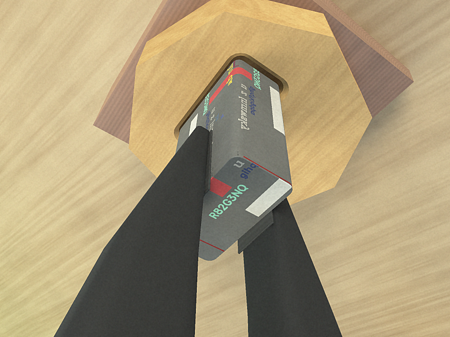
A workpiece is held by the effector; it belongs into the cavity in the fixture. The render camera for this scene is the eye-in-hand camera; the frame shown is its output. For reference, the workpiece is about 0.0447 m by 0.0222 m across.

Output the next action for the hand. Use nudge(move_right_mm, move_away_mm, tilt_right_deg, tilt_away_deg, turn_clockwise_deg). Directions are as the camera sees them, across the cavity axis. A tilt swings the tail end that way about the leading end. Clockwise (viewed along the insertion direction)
nudge(0.8, 0.9, 0, 0, 0)
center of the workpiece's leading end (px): (227, 111)
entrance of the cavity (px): (228, 112)
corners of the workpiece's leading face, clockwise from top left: (237, 56), (281, 86), (218, 156), (177, 133)
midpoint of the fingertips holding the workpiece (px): (225, 162)
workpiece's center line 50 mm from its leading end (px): (222, 193)
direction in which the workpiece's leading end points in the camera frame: [0.03, -0.65, 0.76]
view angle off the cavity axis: 32.5 degrees

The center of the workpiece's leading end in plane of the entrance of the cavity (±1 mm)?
yes
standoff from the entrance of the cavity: 0.3 mm
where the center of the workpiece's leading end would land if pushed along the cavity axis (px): (227, 110)
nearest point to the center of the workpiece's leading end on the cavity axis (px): (228, 113)
